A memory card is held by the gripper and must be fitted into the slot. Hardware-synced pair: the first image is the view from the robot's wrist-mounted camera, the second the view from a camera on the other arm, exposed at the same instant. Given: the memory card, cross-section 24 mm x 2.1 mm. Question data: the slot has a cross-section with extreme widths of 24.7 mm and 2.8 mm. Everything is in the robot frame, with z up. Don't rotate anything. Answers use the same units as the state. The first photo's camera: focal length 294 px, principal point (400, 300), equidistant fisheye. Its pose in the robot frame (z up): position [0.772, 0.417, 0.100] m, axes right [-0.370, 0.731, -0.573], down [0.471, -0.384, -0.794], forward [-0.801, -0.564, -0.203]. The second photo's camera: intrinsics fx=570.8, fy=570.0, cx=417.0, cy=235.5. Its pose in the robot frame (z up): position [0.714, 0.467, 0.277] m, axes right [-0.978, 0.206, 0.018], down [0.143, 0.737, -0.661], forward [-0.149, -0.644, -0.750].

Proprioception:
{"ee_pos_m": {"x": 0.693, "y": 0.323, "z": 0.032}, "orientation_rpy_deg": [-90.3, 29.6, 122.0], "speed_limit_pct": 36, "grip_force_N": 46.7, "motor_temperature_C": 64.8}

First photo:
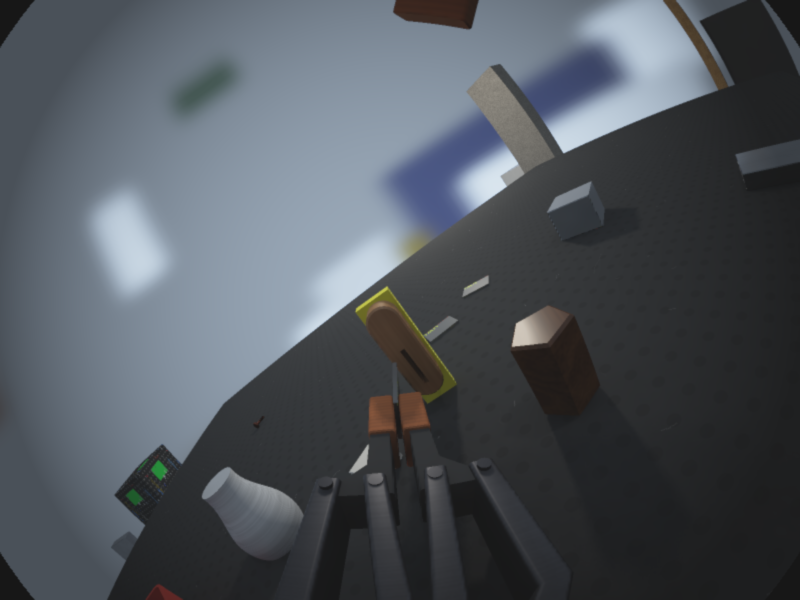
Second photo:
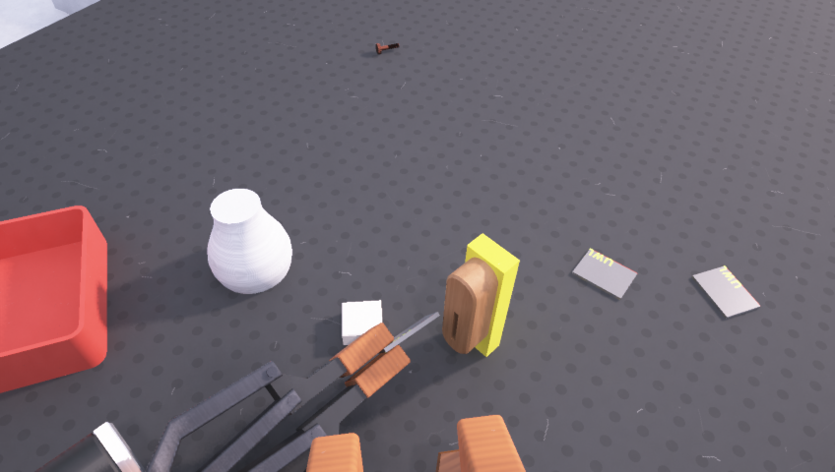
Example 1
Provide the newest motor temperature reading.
64.8 C
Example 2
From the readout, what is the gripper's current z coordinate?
0.032
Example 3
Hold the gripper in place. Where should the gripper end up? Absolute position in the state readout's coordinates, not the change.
{"x": 0.693, "y": 0.323, "z": 0.032}
